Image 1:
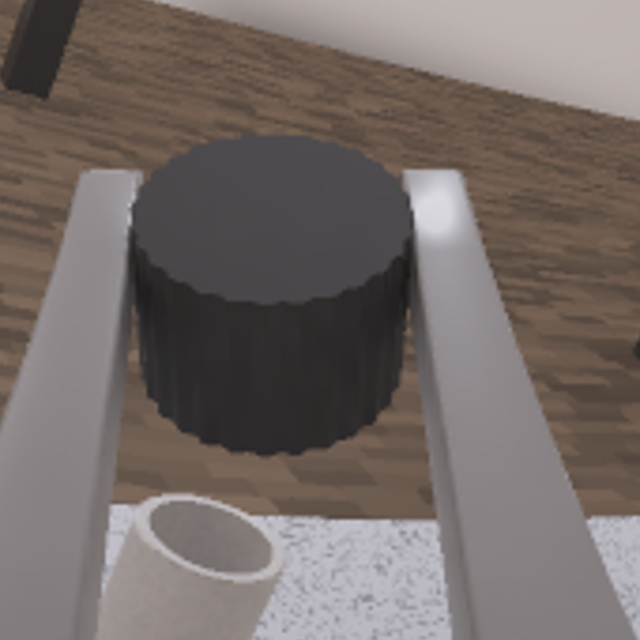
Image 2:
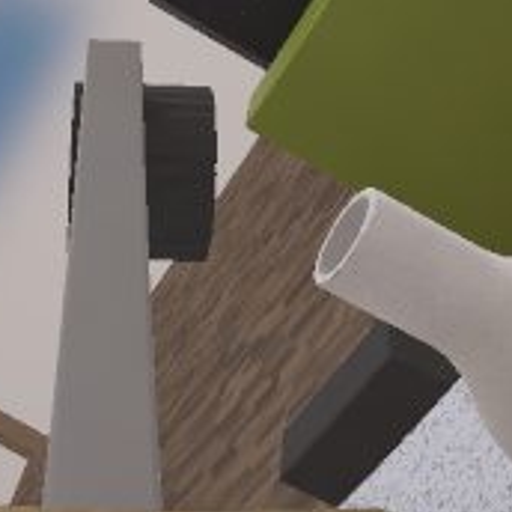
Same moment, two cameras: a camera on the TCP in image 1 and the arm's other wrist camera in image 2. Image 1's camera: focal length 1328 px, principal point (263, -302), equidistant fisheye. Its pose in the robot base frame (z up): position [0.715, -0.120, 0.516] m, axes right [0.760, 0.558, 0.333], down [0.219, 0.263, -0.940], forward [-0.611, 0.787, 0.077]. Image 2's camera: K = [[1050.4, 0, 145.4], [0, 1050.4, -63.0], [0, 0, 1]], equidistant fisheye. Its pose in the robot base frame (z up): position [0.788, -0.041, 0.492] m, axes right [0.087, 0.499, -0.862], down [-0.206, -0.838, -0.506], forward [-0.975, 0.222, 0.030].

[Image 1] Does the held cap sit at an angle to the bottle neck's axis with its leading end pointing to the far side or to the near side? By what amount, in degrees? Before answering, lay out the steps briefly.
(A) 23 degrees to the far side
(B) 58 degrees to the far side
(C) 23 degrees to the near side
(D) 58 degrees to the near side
If it were straight, the held cap would be seen about 68° from end-on
It's seen about 45° from end-on
Its back end leans 68 - 45 = 23° to the near side, so its leading end points to the far side
=> A

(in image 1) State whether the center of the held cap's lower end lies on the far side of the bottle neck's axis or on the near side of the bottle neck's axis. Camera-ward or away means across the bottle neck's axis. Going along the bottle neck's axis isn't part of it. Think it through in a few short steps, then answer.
Image 1: leading end at (271, 362), bottle neck at (211, 536)
Image 2: leading end at (206, 174), bottle neck at (343, 235)
Let g be the gap along the axis, d the offset away from image 1's camera, and s the offset to the right in image 1
s ≈ -0.9 mm
In image 1 it looks 14.4 mm out along the axis: 0.86 g + 0.5 d = 14.4
In image 2 it looks 1.5 mm across the axis (down is positive): -0.85 d - 0.52 s = 1.5
Solving: g = 17.5 mm, d = -1.2 mm
=> Near side

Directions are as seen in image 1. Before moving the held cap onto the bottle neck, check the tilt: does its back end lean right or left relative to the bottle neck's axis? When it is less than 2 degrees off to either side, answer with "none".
Left
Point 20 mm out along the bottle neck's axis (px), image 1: (296, 332)
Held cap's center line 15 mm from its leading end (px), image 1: (272, 213)
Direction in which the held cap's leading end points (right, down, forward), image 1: [0.00, 0.96, 0.27]
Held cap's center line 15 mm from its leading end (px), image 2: (72, 169)
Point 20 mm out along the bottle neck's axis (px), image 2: (193, 150)
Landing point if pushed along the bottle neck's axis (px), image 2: (336, 246)
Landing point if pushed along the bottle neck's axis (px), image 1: (198, 539)

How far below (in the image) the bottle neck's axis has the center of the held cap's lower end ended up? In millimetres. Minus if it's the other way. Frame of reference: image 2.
1.5
